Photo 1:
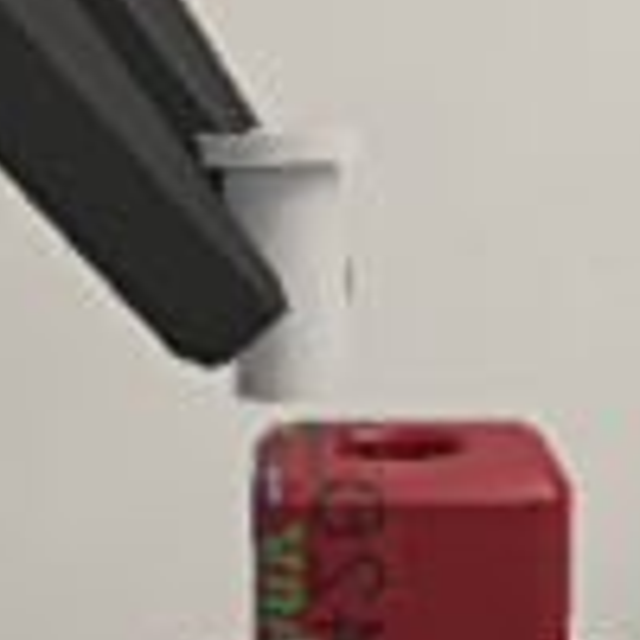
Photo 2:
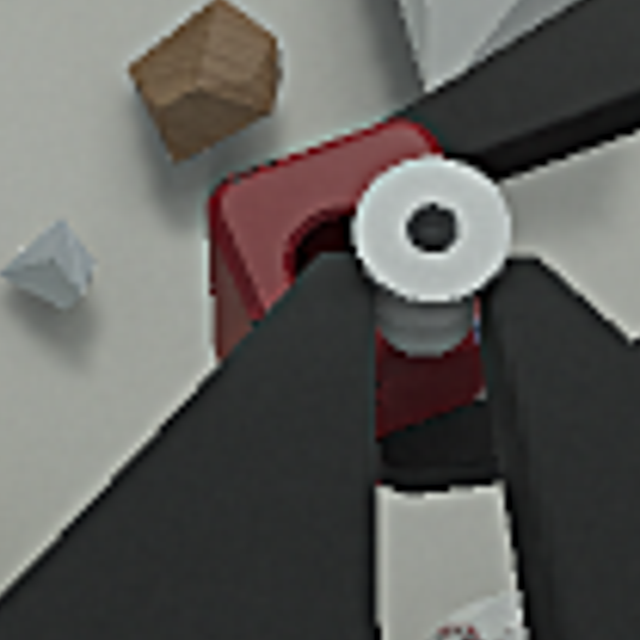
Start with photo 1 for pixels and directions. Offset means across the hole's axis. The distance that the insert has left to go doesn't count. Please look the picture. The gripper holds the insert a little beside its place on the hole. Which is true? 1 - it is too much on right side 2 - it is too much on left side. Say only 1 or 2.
2
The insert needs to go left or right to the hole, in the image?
Right
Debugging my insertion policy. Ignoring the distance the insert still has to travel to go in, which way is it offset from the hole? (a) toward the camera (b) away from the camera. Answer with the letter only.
a
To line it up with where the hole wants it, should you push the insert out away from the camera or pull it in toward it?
Push out
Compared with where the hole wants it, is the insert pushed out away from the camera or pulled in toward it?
Pulled in
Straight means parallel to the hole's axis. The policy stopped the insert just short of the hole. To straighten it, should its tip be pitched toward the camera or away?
Its tip should be pitched away from the camera.
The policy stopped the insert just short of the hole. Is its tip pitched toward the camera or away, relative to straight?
Its tip is pitched toward the camera.
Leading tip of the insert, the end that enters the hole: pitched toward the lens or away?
Toward the lens
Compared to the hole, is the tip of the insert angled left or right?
Right.
